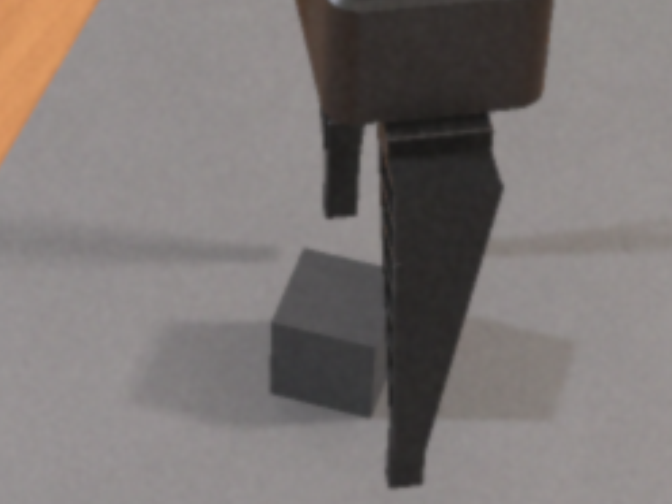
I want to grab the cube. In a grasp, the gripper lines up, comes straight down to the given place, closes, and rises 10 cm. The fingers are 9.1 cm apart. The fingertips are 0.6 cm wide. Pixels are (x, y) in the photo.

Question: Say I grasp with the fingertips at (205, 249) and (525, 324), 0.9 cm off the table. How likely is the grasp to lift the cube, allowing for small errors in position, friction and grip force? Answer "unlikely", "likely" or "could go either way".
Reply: unlikely
